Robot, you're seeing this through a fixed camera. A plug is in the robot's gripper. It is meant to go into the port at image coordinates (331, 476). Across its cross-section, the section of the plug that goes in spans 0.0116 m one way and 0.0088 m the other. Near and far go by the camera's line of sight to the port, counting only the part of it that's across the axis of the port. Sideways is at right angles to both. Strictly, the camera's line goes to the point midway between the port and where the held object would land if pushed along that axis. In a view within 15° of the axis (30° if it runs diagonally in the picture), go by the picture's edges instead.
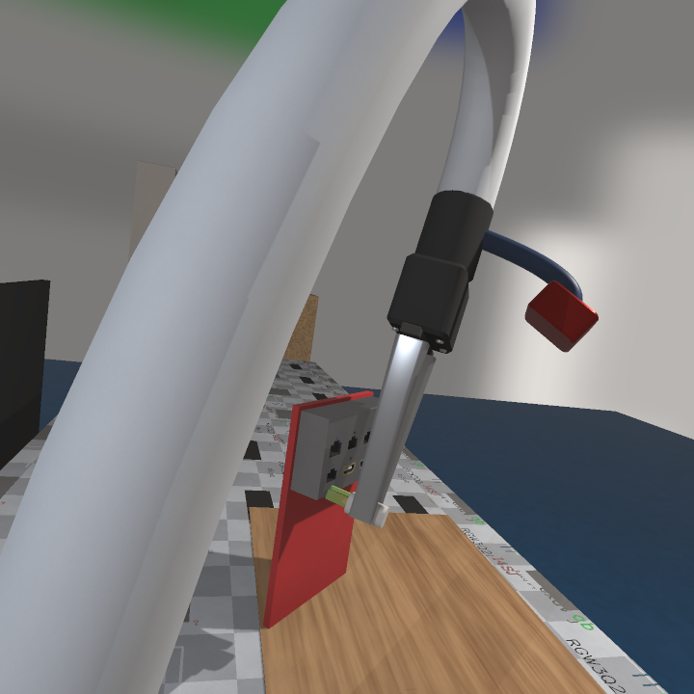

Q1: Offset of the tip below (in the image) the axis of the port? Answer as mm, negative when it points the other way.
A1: 11.1

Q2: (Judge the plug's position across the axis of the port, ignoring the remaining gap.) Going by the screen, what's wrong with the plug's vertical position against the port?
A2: It's low

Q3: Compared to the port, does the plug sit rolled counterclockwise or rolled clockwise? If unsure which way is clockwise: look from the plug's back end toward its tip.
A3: Clockwise

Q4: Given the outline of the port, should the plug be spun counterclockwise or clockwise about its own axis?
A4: Counterclockwise

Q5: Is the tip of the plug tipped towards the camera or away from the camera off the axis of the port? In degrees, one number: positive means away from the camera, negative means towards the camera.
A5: -16
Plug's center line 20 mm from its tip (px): (355, 504)
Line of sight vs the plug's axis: 77°
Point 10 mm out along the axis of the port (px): (343, 480)
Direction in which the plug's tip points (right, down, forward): [-0.91, -0.31, 0.29]
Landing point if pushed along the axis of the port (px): (326, 491)
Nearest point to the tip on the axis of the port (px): (334, 477)
